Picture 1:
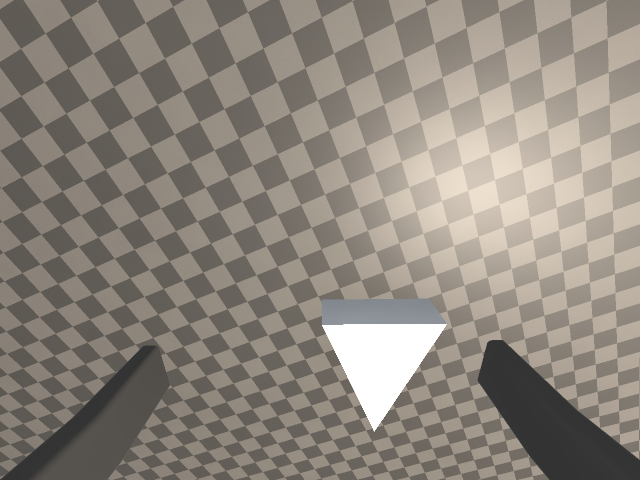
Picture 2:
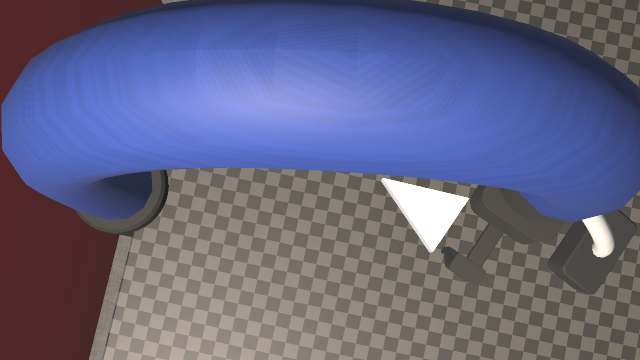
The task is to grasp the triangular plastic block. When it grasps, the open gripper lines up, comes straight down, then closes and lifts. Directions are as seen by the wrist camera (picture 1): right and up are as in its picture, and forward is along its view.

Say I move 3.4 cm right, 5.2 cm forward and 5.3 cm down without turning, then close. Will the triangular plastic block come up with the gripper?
No

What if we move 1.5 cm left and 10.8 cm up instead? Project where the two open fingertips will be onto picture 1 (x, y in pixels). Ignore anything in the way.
[121, 53] and [439, 47]

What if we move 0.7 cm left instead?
[145, 367] and [462, 362]

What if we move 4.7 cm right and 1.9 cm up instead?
[300, 311] and [618, 306]
